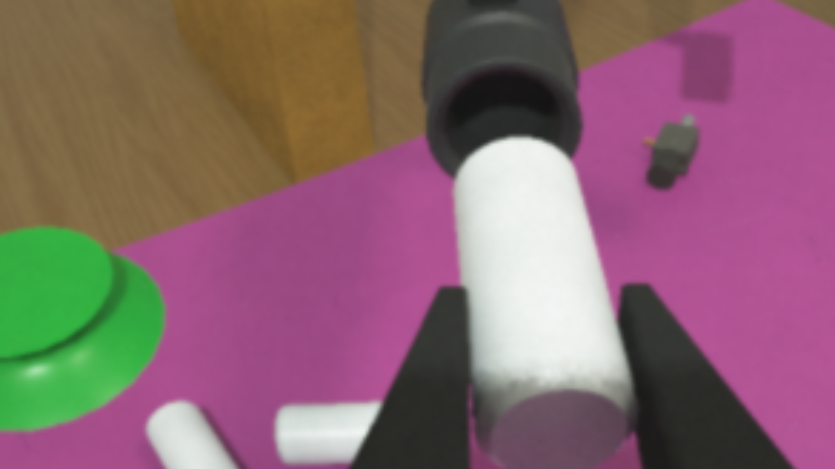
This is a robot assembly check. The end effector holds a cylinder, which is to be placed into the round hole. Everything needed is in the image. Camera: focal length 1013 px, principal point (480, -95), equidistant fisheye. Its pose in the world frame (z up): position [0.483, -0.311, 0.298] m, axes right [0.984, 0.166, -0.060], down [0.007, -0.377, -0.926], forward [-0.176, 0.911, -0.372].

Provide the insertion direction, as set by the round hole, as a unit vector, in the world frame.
[-0.19, 0.98, -0.08]
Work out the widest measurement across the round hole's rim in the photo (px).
120 px
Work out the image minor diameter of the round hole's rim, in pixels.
103 px
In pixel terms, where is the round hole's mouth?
(504, 129)
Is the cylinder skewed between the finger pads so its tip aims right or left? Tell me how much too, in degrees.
Left, 3°
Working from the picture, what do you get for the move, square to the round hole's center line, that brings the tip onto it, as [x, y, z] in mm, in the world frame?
[-0.8, -0.4, -3.0]
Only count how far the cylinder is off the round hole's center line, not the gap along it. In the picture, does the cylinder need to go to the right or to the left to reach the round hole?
It needs to go to the left.
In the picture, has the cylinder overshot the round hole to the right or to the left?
It has overshot to the right.
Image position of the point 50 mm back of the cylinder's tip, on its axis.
(549, 382)
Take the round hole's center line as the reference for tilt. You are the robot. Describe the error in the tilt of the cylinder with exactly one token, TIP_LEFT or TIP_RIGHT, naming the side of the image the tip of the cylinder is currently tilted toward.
TIP_LEFT
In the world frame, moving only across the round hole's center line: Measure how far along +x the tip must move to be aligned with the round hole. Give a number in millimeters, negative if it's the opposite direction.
-1
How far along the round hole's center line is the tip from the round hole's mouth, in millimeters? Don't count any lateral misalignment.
25 mm
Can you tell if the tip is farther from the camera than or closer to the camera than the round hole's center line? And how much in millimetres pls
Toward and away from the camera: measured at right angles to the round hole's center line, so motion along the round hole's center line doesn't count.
Closer, 3 mm
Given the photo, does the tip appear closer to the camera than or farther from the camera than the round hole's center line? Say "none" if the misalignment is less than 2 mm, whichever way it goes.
Closer
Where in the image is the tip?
(514, 184)
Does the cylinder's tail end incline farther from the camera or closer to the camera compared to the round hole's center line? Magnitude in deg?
Farther, 2°
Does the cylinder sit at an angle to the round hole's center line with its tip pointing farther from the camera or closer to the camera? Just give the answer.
Closer
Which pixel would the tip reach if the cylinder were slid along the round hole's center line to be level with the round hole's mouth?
(508, 116)
